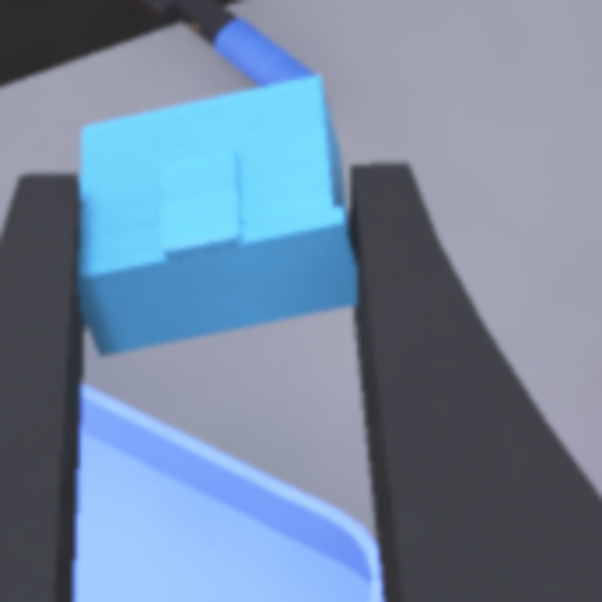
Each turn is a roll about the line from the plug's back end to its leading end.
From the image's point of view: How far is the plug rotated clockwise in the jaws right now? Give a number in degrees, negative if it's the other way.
-13.2
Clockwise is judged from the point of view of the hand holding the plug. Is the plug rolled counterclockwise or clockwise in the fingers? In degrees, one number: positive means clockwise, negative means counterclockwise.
-13.2
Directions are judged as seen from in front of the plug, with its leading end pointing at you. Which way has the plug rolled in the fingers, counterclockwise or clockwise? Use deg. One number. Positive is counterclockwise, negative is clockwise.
-13.2
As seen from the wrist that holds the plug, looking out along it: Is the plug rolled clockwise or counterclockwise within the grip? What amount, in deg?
counterclockwise, 13.2°
